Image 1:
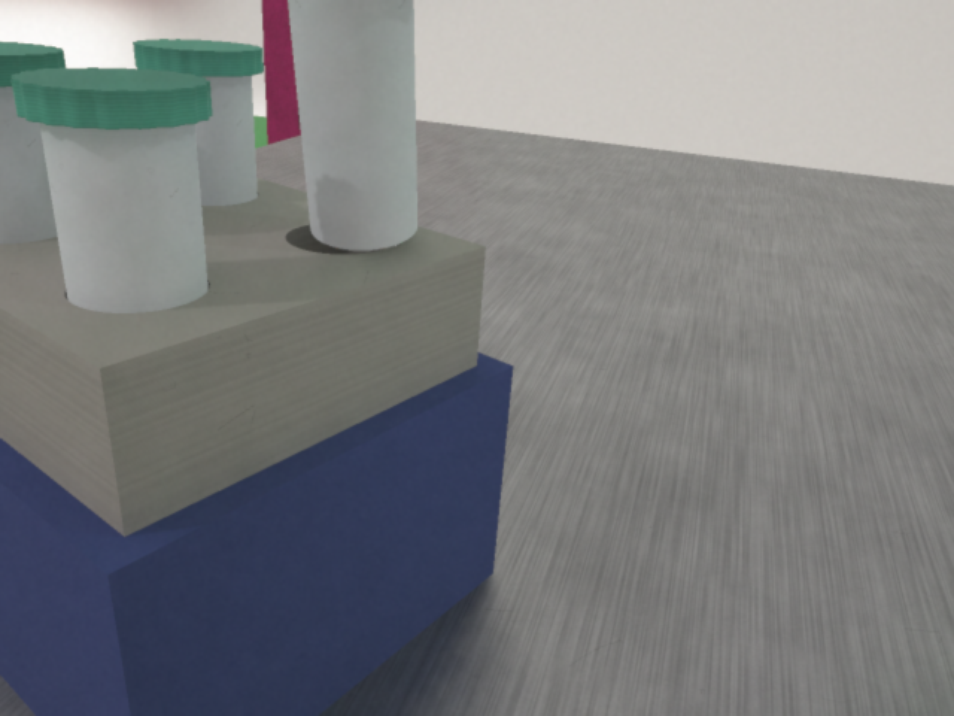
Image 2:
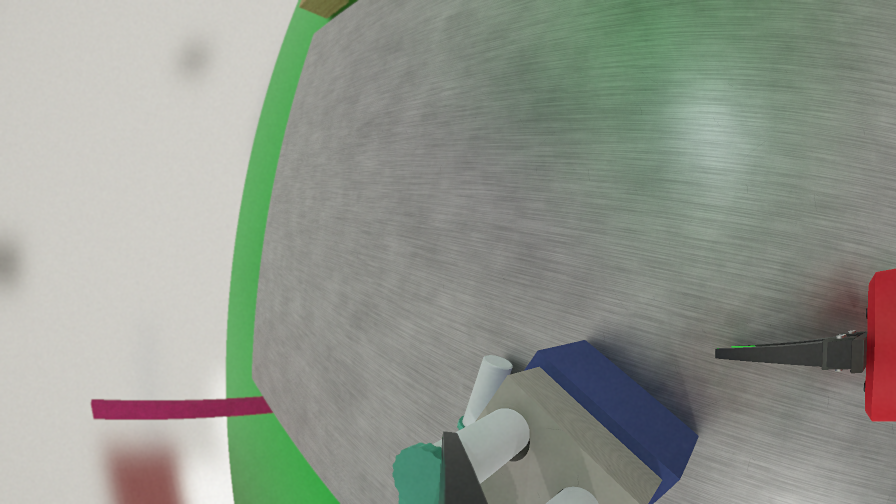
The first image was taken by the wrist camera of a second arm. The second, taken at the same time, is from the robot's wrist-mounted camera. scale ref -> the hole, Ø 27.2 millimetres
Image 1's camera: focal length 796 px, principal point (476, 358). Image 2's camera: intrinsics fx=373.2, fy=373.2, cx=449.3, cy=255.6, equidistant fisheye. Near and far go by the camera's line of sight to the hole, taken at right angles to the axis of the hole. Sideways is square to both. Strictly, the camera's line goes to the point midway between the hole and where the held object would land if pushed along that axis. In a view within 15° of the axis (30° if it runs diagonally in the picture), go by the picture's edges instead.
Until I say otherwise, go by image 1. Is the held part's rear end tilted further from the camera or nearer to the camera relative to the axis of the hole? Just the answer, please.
Nearer
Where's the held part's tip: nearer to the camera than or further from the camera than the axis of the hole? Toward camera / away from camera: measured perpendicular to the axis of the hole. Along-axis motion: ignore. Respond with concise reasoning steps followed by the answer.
Image 1: tip at (364, 229), hole at (340, 237)
Image 2: tip at (508, 430), hole at (509, 439)
Let g be the gap along the axis, d the offset away from image 1's camera, and s the offset to the right in image 1
s ≈ 5.9 mm
In image 1 it looks 2.1 mm out along the axis: 0.96 g + 0.29 d = 2.1
In image 2 it looks -1.5 mm out along the axis: 0.64 g + 0.71 d - 0.29 s = -1.5
Solving: g = 2.9 mm, d = -2.3 mm
=> Nearer
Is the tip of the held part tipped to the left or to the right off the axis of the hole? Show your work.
Tip at (364, 229)
50 mm back along its center line: (352, 15)
If it were straight, that would be at (366, 11)
The difference has a component of 14.4 px to the left
At about 4.65 px/mm, that's 14.4 / 4.65 = 3.1 mm
Its rear end leans asin(3.1 / 50) = 4° that way, so its tip points to the right
=> Right
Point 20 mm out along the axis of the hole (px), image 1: (340, 157)
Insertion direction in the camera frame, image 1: [-0.07, 0.90, 0.42]
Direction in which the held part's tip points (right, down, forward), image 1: [-0.03, 0.82, 0.57]
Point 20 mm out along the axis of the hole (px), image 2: (486, 449)
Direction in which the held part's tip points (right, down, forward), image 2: [0.58, 0.07, 0.81]
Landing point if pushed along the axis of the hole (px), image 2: (511, 429)
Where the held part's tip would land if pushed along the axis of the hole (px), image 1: (364, 240)
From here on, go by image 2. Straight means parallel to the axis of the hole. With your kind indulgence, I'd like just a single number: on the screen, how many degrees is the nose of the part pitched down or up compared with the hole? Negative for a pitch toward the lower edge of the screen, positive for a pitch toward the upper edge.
+7°
